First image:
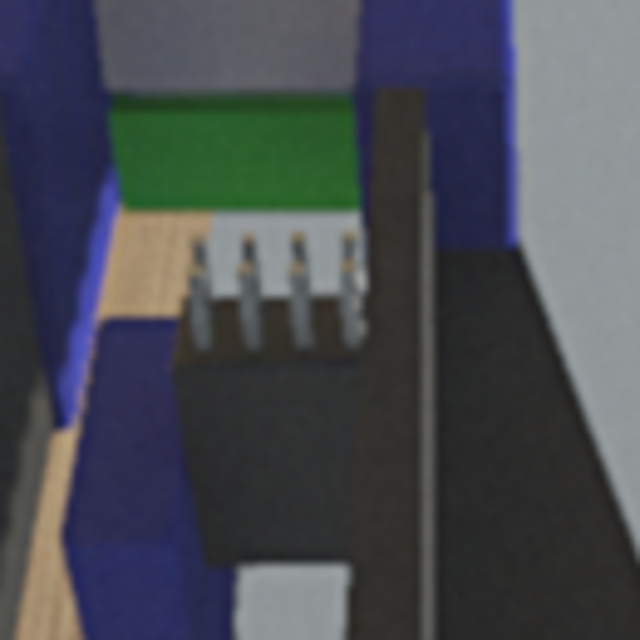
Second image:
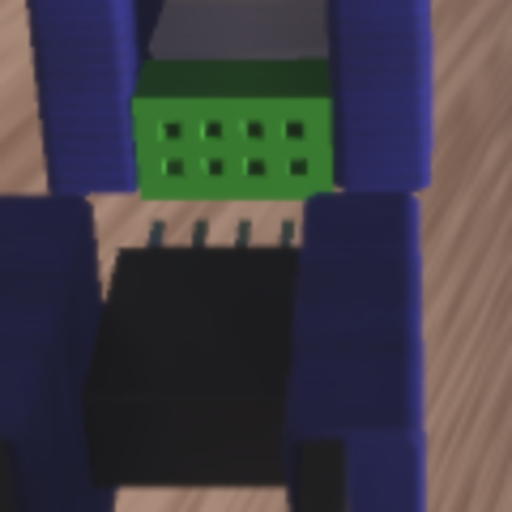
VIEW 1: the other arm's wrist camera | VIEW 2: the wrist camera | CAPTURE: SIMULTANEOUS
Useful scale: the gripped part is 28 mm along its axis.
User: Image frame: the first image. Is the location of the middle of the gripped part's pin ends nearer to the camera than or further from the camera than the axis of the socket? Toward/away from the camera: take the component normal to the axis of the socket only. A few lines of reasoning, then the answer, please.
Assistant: The first image: tip at (271, 252), socket at (256, 168)
The second image: tip at (225, 244), socket at (233, 149)
Let g be the gap along the axis, d the offset away from the first image's camera, and s the offset to the right in the first image
s ≈ 0.5 mm
In the first image it looks 5.9 mm out along the axis: 0.8 g - 0.6 d = 5.9
In the second image it looks 7.7 mm out along the axis: 0.46 g + 0.88 d - 0.11 s = 7.7
Solving: g = 10.0 mm, d = 3.6 mm
Answer: Further
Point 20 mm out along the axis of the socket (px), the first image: (277, 392)
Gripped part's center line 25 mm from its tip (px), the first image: (302, 504)
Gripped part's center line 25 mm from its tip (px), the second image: (198, 420)
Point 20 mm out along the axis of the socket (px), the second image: (208, 268)
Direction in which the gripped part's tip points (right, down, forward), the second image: [-0.01, -0.37, 0.93]
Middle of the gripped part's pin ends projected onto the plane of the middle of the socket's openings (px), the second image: (236, 186)
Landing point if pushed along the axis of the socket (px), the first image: (261, 136)
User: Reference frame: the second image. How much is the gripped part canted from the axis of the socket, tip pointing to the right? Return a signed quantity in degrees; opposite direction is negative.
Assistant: -1
